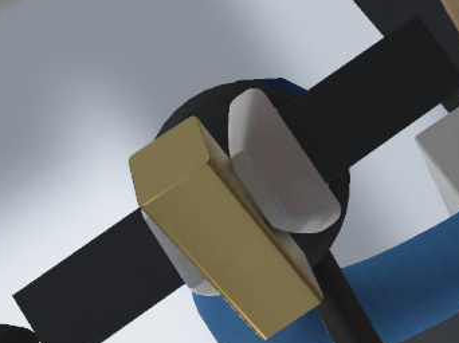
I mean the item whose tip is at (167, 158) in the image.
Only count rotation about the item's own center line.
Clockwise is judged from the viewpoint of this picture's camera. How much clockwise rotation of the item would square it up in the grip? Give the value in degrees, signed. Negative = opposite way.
-2
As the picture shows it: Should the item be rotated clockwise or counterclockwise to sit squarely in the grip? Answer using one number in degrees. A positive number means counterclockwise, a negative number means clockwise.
2
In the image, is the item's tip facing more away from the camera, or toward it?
Toward
